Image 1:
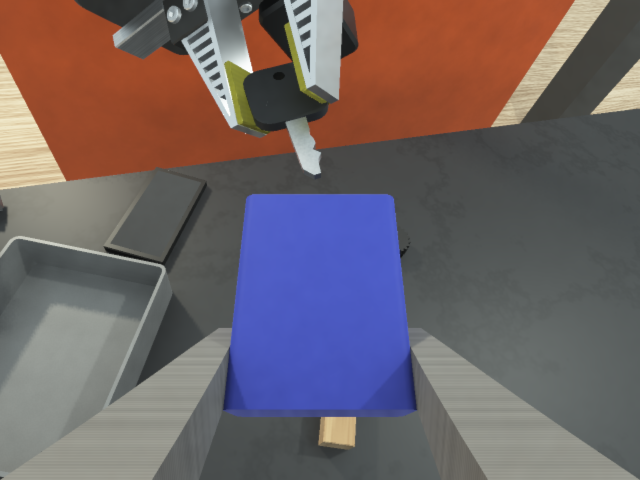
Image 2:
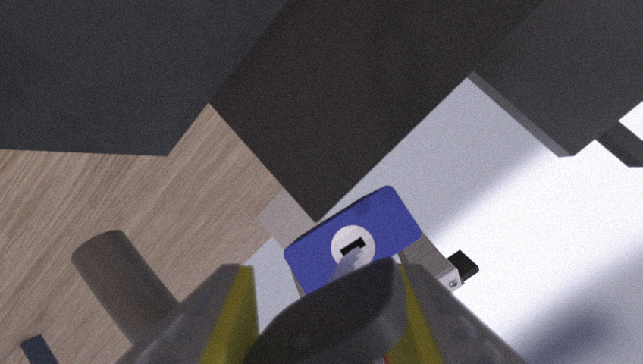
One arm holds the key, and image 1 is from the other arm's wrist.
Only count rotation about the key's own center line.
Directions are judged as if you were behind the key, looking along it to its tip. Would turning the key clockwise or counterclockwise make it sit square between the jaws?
Clockwise
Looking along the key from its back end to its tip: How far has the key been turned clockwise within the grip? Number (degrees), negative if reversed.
-31
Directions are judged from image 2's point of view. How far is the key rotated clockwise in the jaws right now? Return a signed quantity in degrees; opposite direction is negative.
-31
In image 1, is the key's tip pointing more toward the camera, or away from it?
Toward
